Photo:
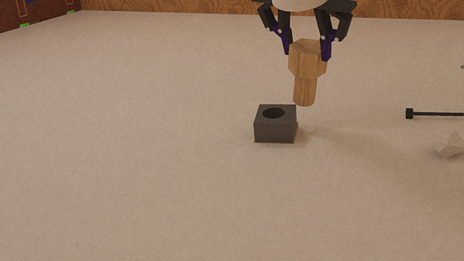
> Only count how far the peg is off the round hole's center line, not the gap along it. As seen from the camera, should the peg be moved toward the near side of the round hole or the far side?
near

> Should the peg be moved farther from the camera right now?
No

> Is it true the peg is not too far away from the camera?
No

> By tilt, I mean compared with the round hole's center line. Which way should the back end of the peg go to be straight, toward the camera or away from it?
Away from the camera, by 4°.

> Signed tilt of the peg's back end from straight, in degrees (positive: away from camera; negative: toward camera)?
-4°

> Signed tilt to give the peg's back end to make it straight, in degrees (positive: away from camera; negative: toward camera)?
+4°

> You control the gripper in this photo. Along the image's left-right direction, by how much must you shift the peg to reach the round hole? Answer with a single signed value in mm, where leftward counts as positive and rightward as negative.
+34.7 mm

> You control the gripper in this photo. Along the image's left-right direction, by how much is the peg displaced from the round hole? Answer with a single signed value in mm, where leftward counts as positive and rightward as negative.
-34.7 mm

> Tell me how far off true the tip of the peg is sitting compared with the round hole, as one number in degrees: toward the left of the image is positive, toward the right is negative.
6°
